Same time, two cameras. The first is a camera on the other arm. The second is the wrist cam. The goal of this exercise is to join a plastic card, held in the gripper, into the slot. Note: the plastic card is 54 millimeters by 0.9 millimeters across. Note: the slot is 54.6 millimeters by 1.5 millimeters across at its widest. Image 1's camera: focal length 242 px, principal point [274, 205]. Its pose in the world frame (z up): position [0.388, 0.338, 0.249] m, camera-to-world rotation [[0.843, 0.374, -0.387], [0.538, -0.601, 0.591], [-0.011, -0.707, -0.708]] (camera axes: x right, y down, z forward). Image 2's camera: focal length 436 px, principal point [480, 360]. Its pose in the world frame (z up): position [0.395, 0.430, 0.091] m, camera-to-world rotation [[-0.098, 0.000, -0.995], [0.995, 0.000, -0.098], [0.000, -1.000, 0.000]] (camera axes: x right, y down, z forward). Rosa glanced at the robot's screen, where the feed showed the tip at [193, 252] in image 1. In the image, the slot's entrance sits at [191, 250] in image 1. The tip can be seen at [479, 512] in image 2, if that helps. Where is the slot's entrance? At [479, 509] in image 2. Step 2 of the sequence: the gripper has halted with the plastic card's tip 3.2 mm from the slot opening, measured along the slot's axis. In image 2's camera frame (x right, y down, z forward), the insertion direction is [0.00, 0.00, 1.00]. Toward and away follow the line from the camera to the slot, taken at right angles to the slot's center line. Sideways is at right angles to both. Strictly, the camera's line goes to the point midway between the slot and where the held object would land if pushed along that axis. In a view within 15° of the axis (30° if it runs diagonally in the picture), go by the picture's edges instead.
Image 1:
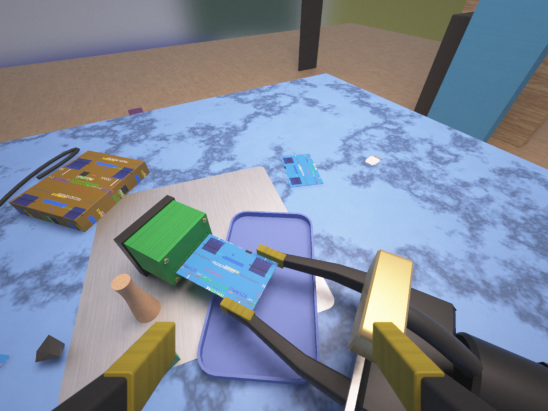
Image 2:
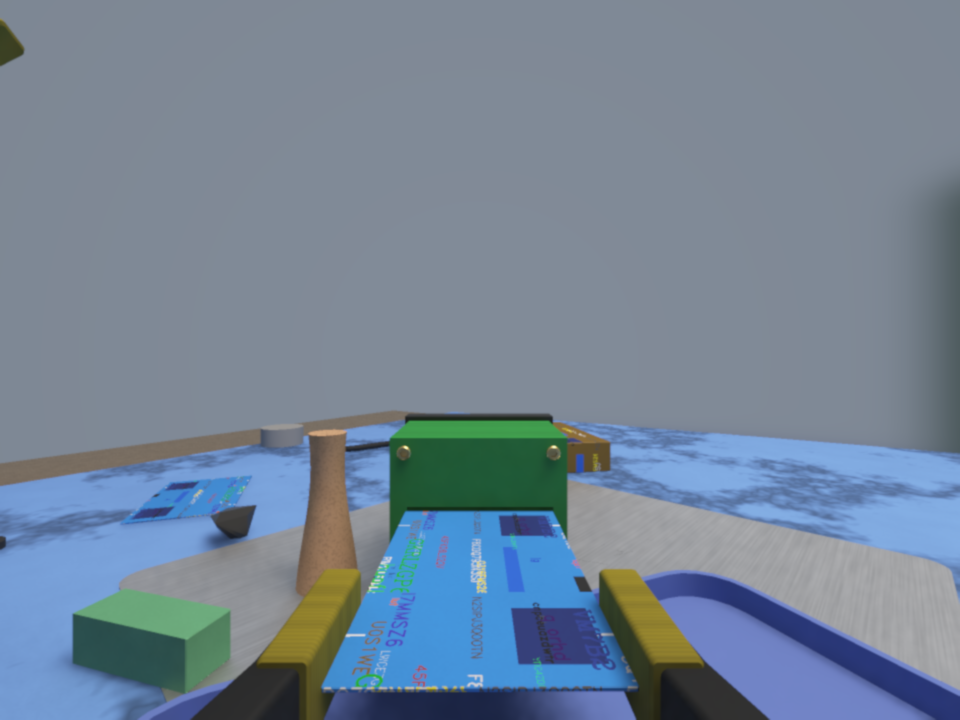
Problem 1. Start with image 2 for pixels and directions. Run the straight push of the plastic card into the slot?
Yes. It's lined up and straight, so guide it straight in.
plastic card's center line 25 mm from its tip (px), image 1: [213, 261]
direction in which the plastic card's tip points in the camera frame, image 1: [-0.89, -0.31, 0.32]
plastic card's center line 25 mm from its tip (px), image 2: [479, 540]
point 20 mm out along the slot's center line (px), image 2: [479, 530]
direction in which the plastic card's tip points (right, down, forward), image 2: [0.00, 0.00, 1.00]
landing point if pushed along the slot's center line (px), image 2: [479, 509]
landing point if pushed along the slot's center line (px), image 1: [191, 251]
